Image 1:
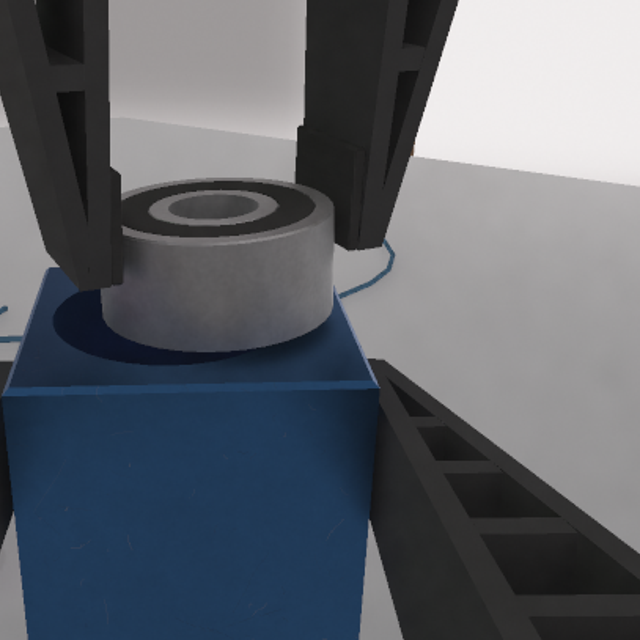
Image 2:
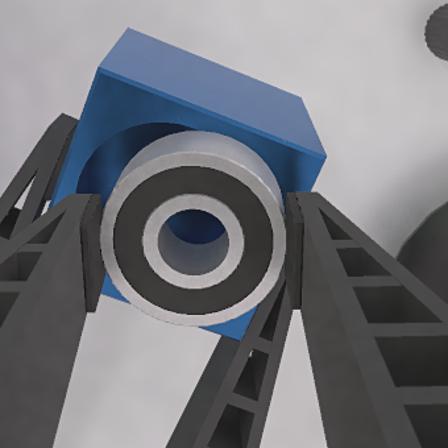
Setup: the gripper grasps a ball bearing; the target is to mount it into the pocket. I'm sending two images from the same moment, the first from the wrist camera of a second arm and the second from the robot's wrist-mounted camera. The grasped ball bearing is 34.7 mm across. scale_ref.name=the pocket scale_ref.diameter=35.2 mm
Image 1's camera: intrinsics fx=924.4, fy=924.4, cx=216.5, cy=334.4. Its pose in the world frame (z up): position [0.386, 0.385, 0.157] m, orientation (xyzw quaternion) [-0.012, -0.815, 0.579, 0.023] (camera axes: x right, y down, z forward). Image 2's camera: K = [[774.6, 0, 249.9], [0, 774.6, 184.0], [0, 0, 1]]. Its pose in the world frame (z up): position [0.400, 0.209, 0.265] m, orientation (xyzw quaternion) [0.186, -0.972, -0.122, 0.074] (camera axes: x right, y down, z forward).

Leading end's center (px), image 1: [217, 304]
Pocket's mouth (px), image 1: [170, 313]
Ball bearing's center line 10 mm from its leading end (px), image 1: [214, 240]
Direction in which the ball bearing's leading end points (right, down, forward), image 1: [0.04, 0.92, 0.40]
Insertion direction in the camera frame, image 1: [0.00, 0.91, 0.41]
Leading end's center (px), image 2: [198, 214]
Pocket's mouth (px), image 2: [162, 206]
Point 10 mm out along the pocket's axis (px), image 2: [159, 225]
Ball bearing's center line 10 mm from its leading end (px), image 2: [195, 232]
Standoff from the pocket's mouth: 0.9 mm
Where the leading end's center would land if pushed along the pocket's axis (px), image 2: [198, 212]
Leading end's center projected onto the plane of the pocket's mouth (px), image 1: [217, 309]
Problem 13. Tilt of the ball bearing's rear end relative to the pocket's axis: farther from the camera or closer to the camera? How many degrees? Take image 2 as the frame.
1° closer
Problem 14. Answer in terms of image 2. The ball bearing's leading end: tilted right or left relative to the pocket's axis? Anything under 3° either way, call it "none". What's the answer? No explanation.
none
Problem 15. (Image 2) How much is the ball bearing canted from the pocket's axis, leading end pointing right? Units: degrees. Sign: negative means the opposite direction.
+2
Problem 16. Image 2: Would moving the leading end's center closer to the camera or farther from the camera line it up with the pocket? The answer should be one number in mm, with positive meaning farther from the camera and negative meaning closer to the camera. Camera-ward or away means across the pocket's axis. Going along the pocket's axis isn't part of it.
-0.4
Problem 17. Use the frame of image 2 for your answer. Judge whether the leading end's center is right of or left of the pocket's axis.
Right
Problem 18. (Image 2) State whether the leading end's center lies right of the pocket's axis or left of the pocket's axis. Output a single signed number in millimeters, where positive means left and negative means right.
-7.2
